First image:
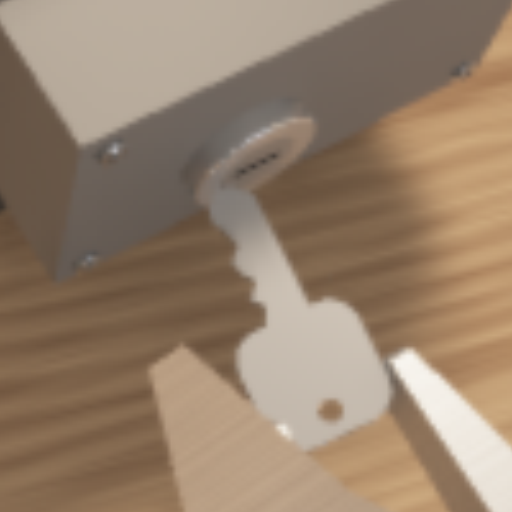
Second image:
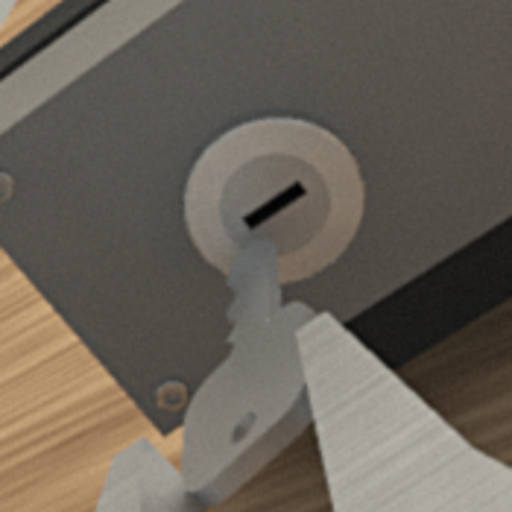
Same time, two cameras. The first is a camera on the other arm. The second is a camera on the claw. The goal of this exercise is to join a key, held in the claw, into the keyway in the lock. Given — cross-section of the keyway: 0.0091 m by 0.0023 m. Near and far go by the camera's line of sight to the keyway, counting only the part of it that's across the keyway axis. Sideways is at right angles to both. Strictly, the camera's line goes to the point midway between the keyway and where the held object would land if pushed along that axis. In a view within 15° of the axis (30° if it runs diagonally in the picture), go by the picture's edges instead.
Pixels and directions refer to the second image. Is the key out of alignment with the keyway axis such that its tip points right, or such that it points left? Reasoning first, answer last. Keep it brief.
Tip at [249, 252]
30 mm back along its center line: [252, 376]
If it were straight, that would be at [275, 359]
The difference has a component of 27.5 px left
At about 8.68 px/mm, that's 27.5 / 8.68 = 3.2 mm
Its back end leans asin(3.2 / 30) = 6° that way, so its tip points right
Answer: right

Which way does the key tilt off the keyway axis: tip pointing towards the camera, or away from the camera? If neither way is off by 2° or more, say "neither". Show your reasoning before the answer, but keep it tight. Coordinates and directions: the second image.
If it were straight, the key would be seen about 25° from end-on
It's seen about 29° from end-on
Its back end leans 29 - 25 = 4° away from the camera, so its tip points towards the camera
Answer: towards

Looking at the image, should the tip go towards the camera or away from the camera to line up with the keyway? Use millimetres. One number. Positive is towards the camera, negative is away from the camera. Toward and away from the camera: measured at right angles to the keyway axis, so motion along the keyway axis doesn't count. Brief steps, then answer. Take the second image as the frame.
The second image: tip at [249, 252], keyway at [274, 205]
The first image: tip at [221, 191], keyway at [256, 164]
Let g be the gap along the axis, d the offset away from the second image's camera, and s the offset to the right in the second image
s ≈ -4.8 mm
In the second image it looks 5.1 mm out along the axis: 0.4 g + 0.92 d + 0.03 s = 5.1
In the first image it looks 0.5 mm out along the axis: 0.95 g + 0.21 d + 0.21 s = 0.5
Solving: g = 0.4 mm, d = 5.5 mm
Answer: 5.5

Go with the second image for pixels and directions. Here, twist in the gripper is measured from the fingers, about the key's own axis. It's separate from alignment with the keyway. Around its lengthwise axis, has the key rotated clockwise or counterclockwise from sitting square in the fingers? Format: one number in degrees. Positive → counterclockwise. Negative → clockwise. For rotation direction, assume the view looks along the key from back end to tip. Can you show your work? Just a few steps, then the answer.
Across its tip, its midline runs from [244, 248] to [255, 257]
Square in the fingers, that would run from [245, 247] to [253, 257]
So it's rolled about 12° counterclockwise
Answer: 12

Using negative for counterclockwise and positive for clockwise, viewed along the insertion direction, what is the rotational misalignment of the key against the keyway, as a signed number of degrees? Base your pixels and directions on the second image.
-14°
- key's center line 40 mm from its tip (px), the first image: [326, 404]
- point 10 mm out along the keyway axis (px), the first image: [289, 212]
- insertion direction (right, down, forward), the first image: [-0.47, -0.82, 0.34]
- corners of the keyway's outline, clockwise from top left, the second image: [241, 218], [298, 179], [308, 192], [251, 230]
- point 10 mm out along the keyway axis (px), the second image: [283, 235]
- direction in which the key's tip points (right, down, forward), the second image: [0.09, -0.49, 0.87]
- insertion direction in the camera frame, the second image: [0.00, -0.42, 0.91]
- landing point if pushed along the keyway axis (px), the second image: [249, 251]
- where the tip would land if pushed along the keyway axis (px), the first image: [220, 189]
